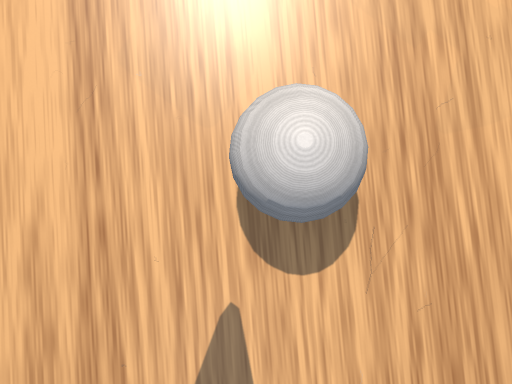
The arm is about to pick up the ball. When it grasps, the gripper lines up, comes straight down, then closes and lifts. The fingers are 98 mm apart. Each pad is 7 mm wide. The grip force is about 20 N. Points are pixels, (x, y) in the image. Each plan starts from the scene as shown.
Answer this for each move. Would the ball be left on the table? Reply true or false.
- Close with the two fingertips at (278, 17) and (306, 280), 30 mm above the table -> false
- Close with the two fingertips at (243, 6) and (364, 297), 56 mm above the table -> true
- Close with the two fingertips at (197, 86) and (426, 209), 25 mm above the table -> false
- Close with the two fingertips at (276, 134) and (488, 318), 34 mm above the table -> true
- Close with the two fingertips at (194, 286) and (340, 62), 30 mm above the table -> false
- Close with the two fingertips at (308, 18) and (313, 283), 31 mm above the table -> false
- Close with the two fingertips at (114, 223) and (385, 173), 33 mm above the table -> true
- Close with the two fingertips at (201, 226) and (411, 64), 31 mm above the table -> false
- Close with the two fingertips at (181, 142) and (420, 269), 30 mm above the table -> true
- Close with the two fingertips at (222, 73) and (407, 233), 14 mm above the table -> false
